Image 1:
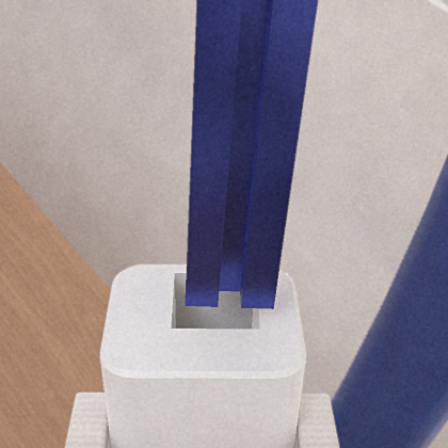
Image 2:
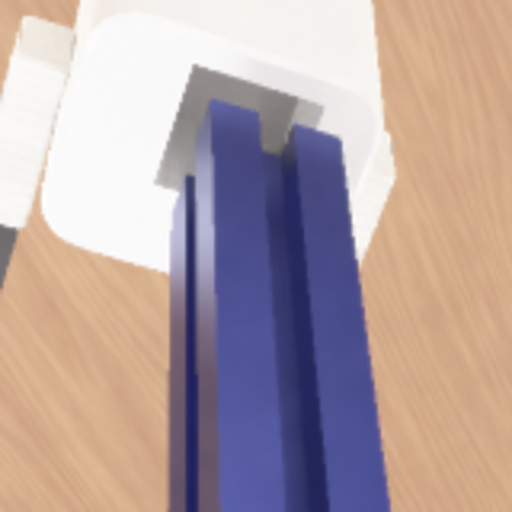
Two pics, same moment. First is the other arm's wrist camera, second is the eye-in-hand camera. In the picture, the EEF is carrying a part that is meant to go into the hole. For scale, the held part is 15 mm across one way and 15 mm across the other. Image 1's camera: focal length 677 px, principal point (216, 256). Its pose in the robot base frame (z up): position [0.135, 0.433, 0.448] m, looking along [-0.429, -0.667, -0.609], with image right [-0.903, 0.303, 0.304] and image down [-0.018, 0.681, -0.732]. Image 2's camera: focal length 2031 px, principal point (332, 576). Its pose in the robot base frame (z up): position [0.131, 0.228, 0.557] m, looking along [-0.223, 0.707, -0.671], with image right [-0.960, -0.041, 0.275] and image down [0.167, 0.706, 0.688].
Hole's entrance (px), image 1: (215, 299)
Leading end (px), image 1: (228, 279)
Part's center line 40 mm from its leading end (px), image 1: (247, 60)
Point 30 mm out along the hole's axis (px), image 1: (218, 153)
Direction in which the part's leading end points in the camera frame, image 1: [-0.06, 0.79, 0.61]
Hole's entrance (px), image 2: (238, 145)
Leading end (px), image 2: (254, 176)
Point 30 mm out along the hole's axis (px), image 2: (233, 274)
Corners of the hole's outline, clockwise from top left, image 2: (192, 62), (325, 105), (281, 224), (152, 184)
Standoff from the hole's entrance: 5.3 mm
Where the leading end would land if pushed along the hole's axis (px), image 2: (255, 156)
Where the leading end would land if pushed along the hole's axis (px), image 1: (227, 301)
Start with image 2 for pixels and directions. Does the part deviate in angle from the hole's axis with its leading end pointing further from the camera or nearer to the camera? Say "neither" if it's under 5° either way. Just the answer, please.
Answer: neither
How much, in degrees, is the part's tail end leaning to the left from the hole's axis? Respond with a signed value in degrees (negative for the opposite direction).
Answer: -2
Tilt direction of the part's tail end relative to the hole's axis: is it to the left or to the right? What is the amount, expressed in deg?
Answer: Right, 2°
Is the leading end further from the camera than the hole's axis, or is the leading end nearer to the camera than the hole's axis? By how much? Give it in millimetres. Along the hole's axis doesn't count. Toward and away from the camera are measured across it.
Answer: Further, 1.2 mm
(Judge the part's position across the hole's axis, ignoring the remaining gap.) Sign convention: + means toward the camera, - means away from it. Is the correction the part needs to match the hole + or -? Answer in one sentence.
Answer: The correction is +.
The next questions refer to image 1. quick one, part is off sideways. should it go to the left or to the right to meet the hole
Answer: to the left
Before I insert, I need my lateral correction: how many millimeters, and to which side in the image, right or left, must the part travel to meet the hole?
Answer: 2.2 mm, left
